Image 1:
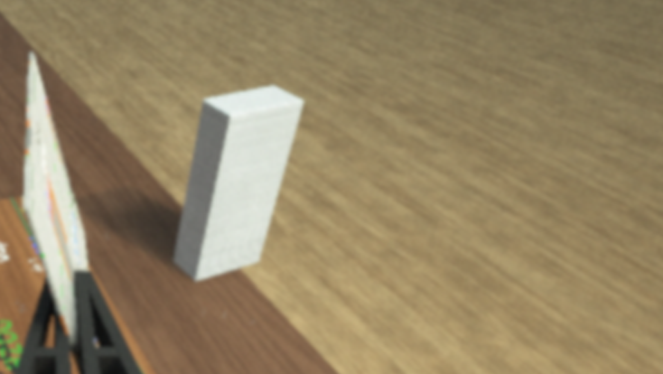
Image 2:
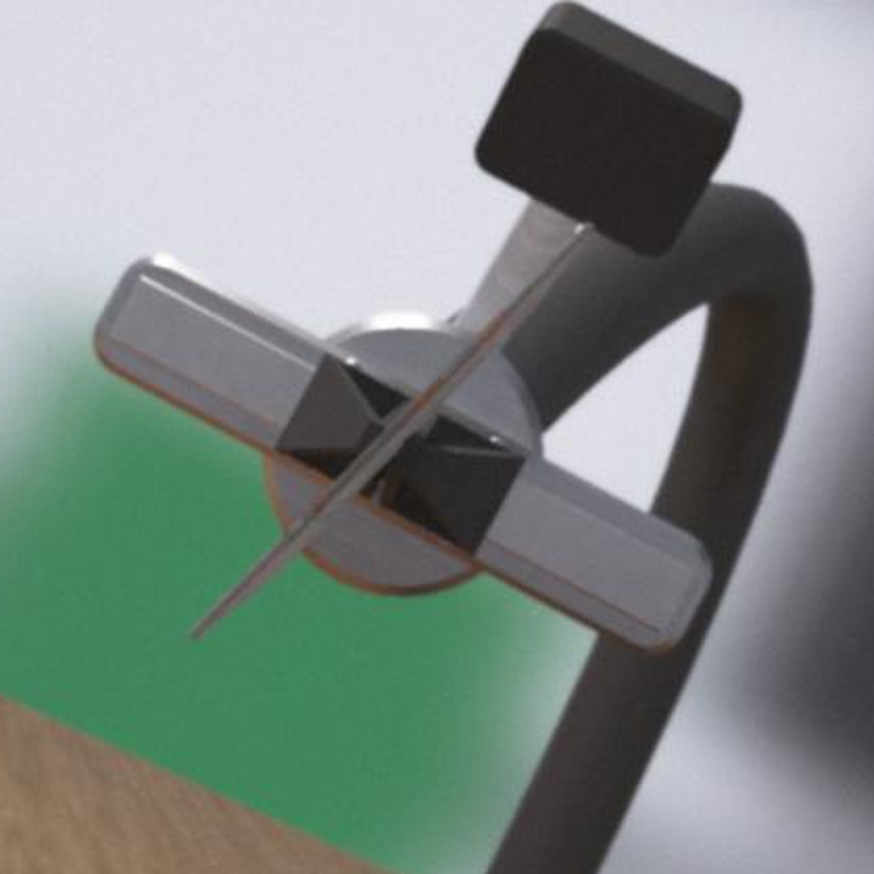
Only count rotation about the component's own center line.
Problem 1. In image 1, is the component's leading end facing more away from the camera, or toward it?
Away

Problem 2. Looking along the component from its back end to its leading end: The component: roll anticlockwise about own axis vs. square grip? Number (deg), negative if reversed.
16

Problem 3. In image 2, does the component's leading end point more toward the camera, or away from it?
Toward

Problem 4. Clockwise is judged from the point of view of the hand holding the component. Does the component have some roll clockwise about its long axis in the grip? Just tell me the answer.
No

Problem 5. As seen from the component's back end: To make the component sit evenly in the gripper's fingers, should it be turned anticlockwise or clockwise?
Clockwise
